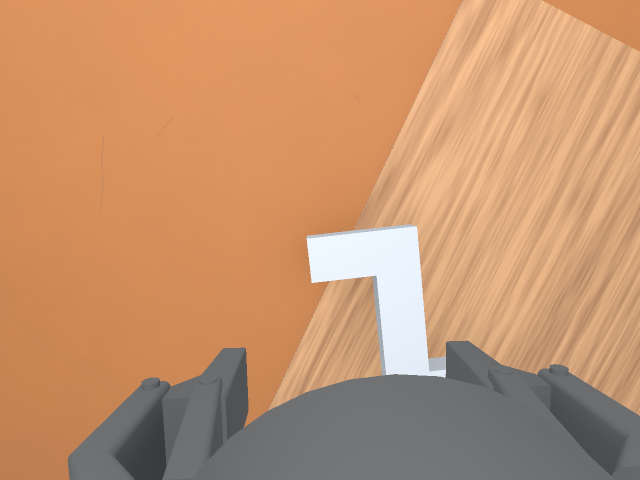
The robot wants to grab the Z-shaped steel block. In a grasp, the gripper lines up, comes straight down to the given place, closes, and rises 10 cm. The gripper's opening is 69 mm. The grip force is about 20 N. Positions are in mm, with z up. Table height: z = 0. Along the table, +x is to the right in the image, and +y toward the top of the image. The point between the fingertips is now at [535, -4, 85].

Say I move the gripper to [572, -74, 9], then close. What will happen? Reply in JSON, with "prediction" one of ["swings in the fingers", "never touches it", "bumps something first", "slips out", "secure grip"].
{"prediction": "never touches it"}
